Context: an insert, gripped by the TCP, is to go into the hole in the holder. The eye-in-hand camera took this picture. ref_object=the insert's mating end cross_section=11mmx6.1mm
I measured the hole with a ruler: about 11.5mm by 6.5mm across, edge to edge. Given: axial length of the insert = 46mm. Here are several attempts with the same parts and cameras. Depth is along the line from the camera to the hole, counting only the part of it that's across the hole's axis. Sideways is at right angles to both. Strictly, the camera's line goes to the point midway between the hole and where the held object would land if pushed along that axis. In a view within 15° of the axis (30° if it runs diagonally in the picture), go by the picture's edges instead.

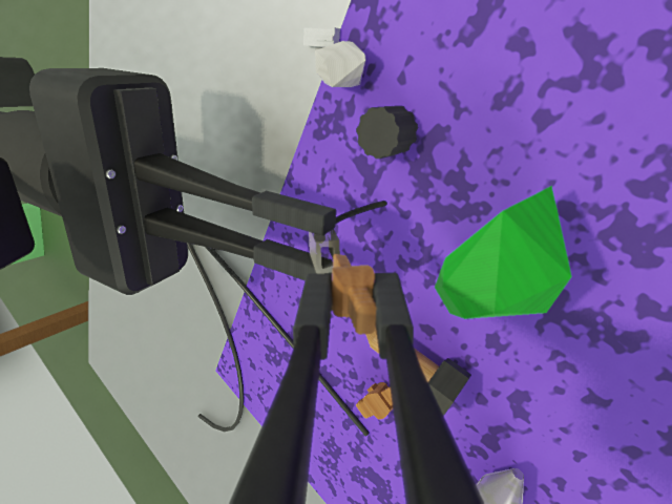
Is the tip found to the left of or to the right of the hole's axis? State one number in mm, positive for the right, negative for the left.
+3.6

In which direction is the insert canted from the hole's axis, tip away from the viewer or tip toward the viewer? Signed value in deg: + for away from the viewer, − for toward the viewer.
0
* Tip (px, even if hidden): (339, 264)
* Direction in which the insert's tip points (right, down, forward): [-0.20, -0.40, 0.89]

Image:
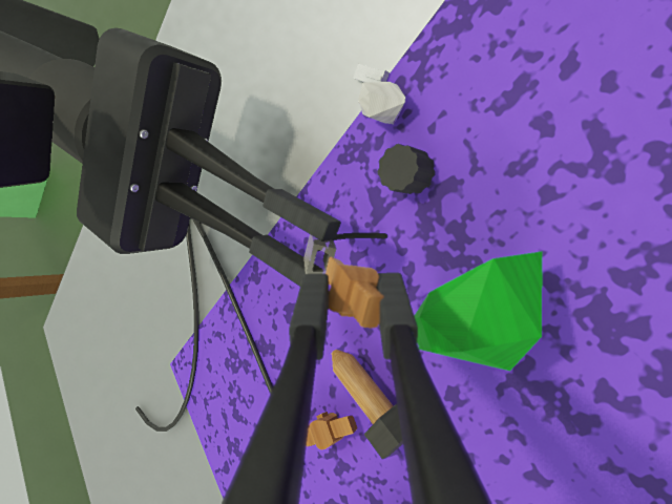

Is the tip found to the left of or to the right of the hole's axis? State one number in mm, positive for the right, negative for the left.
+4.6
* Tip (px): (332, 268)
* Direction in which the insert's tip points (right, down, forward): [-0.32, -0.30, 0.90]

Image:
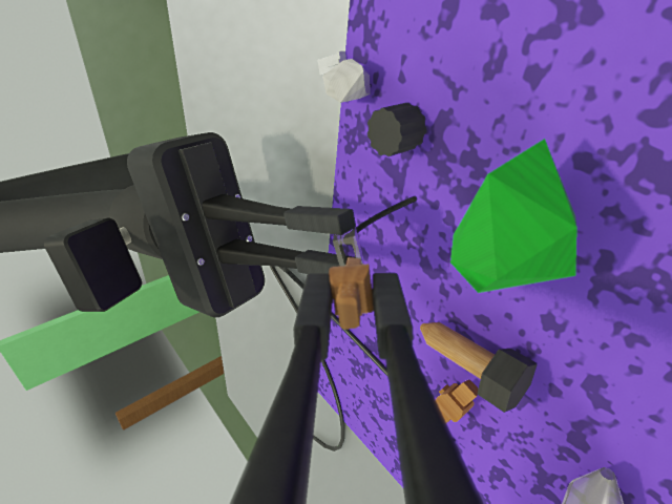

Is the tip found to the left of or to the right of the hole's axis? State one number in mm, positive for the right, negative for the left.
+3.6

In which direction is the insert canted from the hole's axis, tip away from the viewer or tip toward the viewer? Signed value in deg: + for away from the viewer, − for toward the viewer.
0
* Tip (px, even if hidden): (355, 267)
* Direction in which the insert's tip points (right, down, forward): [0.10, -0.31, 0.95]

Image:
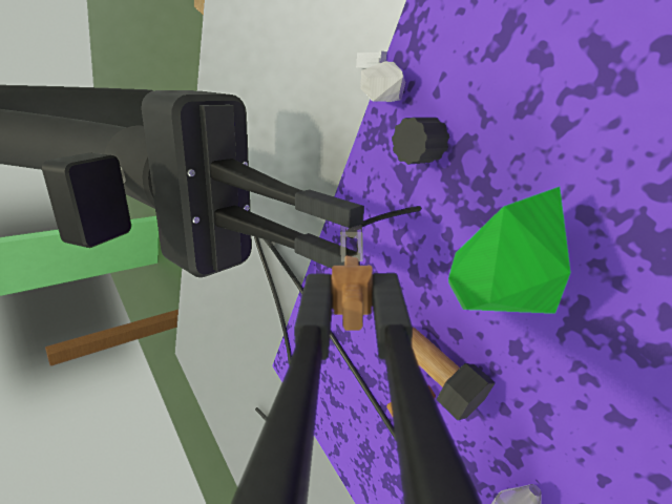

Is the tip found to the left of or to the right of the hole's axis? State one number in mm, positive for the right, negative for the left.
0.0

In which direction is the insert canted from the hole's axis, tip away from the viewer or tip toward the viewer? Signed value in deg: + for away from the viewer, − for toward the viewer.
0
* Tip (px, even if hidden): (351, 266)
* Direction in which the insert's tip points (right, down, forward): [0.03, -0.34, 0.94]

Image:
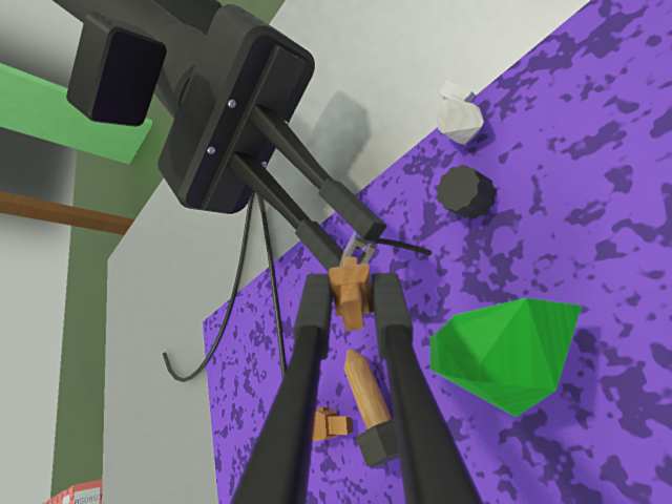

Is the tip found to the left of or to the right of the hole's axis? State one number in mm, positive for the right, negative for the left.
-1.9

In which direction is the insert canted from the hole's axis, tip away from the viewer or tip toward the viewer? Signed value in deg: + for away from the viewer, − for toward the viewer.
-1
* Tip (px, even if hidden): (351, 266)
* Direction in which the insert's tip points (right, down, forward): [0.03, -0.34, 0.94]

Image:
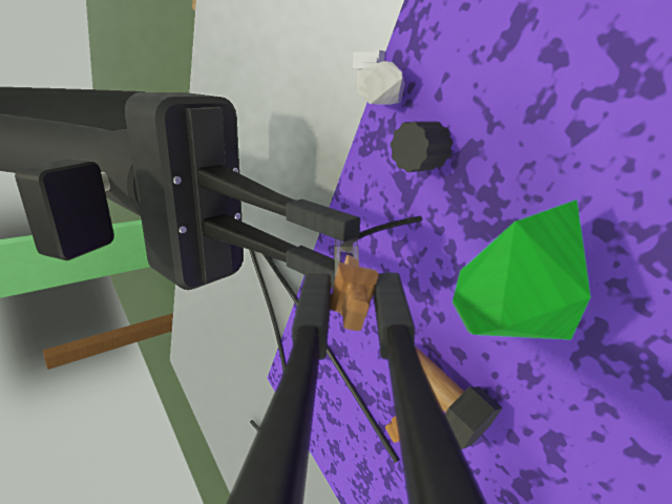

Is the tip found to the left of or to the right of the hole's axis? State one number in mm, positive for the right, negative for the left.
+1.8

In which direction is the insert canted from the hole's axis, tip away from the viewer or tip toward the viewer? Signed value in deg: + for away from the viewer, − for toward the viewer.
0
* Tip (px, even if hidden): (350, 266)
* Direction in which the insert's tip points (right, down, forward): [-0.01, -0.34, 0.94]

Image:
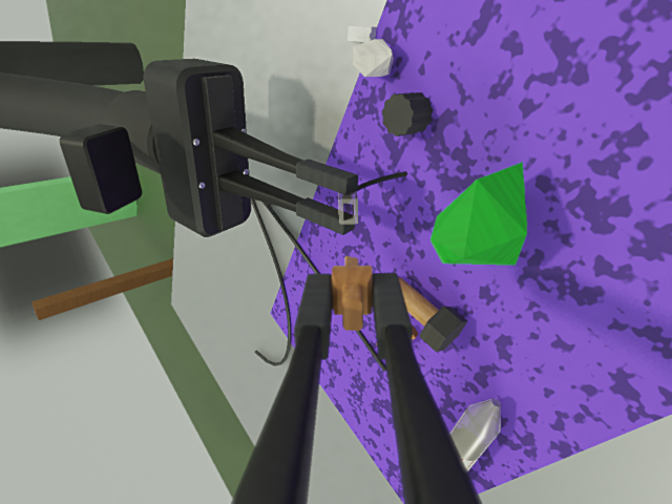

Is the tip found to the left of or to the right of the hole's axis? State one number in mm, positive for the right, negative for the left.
-1.6

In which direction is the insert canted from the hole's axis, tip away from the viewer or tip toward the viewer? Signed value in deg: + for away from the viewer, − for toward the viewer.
+8
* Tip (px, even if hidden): (351, 266)
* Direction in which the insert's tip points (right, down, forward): [0.03, -0.34, 0.94]

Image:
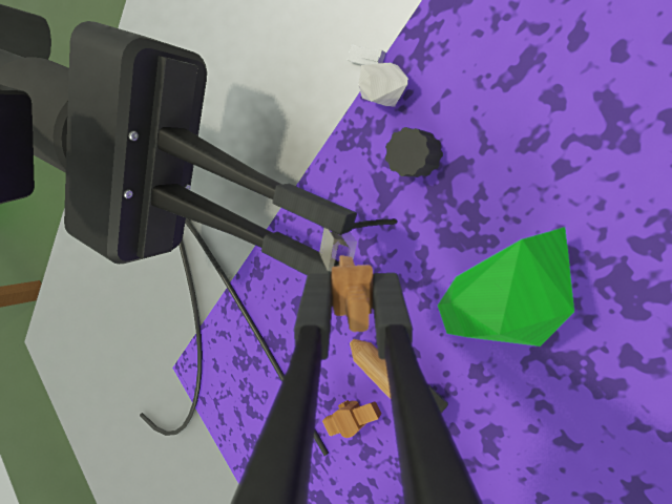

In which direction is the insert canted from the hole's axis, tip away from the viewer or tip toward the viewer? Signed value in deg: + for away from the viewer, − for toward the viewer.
+4
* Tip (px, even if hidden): (346, 265)
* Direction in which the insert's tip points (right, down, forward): [-0.07, -0.36, 0.93]
